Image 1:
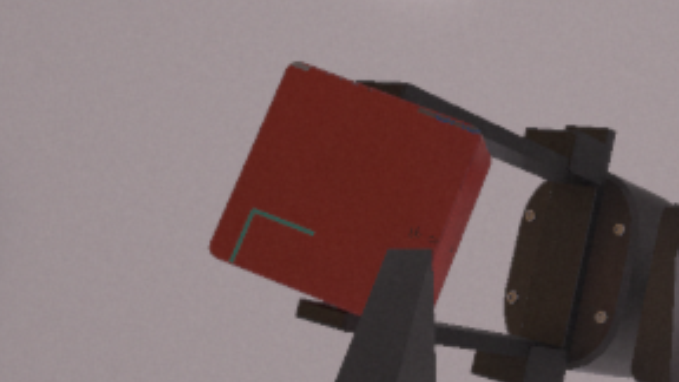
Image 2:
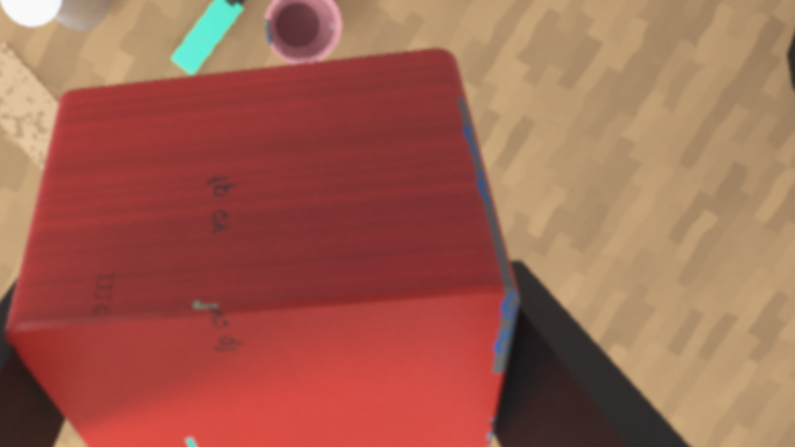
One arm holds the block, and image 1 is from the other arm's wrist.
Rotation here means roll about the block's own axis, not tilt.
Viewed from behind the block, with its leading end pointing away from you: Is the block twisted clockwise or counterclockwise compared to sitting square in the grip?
Counterclockwise

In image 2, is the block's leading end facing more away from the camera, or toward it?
Away
